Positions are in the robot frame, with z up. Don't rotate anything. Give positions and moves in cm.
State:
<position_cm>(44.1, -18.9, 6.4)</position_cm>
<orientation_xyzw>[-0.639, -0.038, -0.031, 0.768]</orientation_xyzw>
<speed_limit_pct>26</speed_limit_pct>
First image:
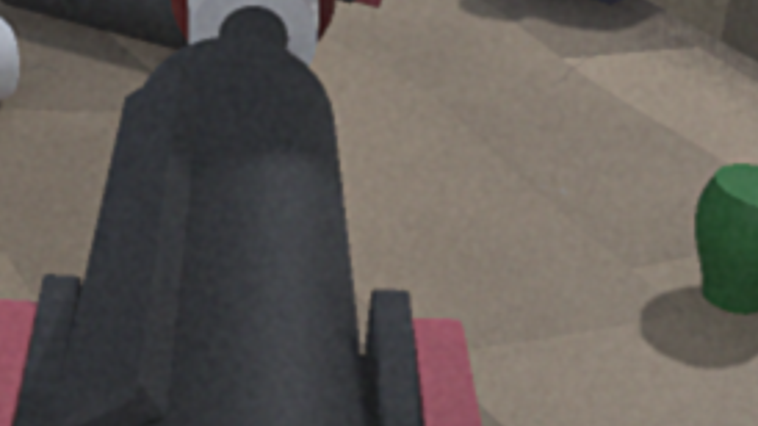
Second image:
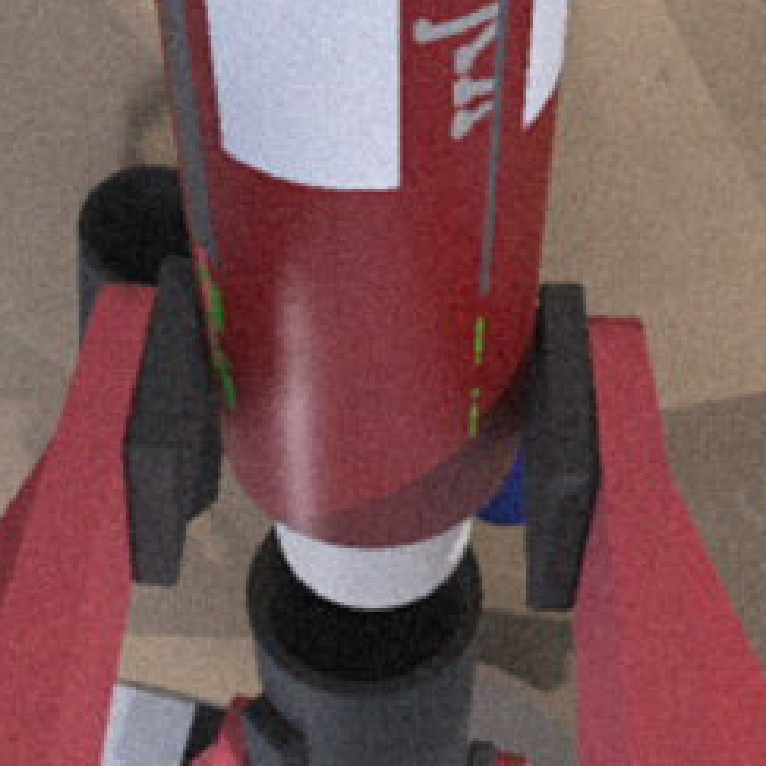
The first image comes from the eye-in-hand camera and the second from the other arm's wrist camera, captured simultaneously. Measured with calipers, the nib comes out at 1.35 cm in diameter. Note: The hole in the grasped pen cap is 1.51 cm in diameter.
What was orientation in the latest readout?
[-0.639, -0.038, -0.031, 0.768]
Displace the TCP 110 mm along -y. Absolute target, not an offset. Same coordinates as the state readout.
(44.1, -29.9, 6.4)
